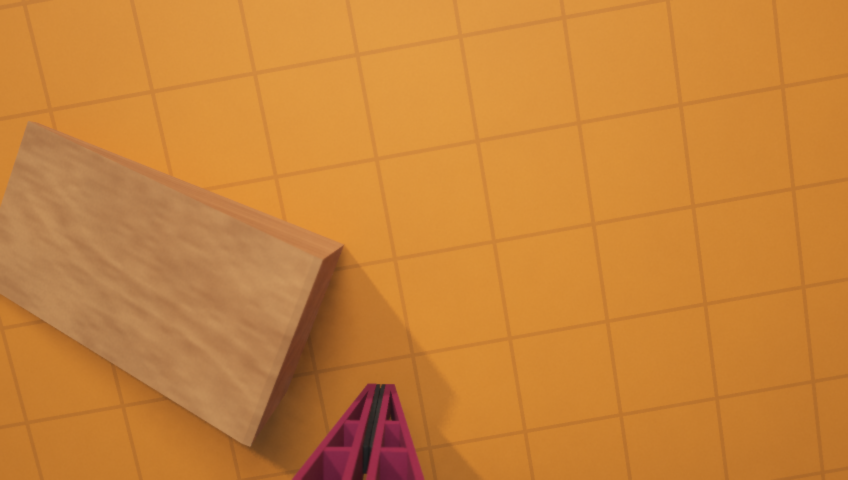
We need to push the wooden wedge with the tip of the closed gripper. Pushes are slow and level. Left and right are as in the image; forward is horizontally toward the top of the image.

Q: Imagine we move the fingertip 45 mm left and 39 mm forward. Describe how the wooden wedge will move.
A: It slides, and turns counterclockwise by about 15° (seen from above).

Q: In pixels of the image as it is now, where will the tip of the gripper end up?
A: [214, 257]

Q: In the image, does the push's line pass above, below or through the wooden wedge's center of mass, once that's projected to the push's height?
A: Above it

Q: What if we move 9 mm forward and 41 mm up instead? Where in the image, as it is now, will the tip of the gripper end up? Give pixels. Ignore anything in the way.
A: [364, 437]

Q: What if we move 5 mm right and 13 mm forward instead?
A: [396, 351]
